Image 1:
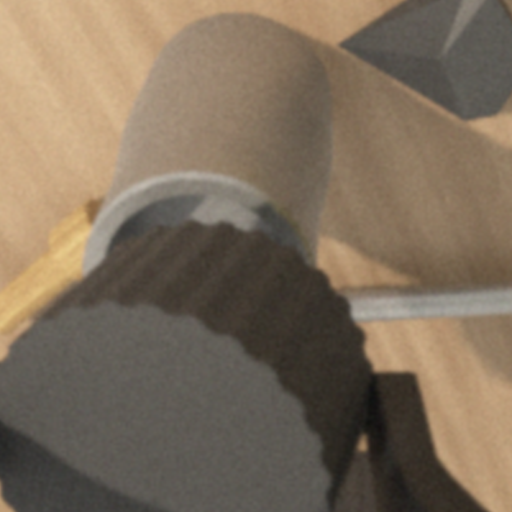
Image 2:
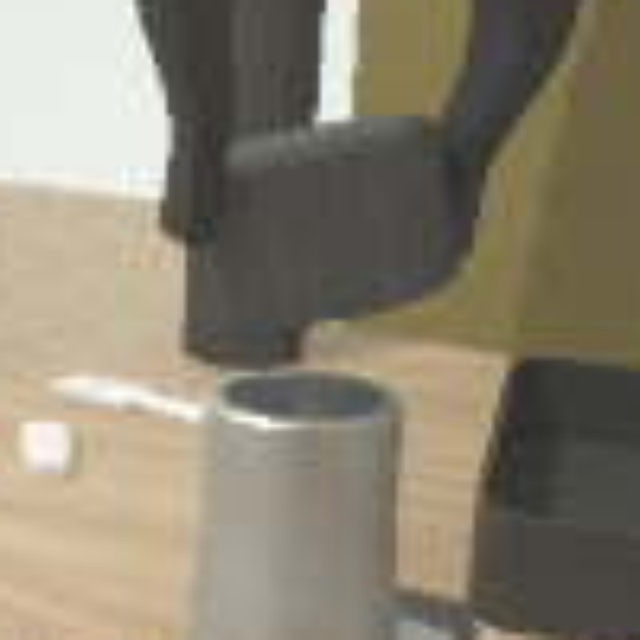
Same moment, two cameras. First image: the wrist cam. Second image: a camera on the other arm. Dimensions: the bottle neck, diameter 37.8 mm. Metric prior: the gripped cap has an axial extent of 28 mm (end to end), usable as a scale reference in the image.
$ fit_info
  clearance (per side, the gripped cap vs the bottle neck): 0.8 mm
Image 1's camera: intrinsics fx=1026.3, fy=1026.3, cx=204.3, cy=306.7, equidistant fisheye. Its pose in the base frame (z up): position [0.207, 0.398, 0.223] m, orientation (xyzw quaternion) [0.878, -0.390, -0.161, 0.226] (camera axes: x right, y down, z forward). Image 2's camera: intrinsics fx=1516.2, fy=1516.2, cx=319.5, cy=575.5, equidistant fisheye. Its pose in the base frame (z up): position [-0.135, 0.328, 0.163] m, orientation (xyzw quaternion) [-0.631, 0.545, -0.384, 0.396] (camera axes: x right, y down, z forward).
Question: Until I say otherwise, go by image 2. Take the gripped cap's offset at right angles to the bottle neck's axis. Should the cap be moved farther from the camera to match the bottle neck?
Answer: No
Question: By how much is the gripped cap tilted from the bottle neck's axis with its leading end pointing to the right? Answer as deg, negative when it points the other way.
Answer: 14
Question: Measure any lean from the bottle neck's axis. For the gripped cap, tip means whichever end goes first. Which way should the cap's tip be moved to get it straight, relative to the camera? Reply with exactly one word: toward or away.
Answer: toward
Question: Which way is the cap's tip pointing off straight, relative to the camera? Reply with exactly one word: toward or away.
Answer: away
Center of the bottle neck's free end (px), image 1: [197, 282]
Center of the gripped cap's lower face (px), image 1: [217, 369]
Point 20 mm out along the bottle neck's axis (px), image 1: [182, 353]
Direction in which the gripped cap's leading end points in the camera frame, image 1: [0.32, -0.40, 0.86]
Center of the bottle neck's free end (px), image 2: [304, 395]
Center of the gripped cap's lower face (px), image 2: [339, 289]
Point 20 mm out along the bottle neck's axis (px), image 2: [309, 290]
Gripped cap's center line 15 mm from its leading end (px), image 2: [324, 210]
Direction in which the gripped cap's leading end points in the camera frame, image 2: [0.19, 0.89, 0.41]
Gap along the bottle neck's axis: 20.3 mm
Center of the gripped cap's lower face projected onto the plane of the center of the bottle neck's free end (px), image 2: [333, 395]
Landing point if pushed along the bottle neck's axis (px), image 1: [230, 296]
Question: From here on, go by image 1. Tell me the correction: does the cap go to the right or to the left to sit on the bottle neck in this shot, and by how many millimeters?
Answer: To the left, 5.4 millimeters
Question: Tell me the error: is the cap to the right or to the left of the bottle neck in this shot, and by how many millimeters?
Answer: To the right, 5.4 millimeters
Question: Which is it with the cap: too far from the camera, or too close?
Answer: Too far from the camera, 1.3 mm.
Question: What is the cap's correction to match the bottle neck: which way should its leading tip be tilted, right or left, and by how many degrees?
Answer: Left, 13 degrees
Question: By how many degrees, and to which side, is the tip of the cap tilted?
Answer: 13° to the right
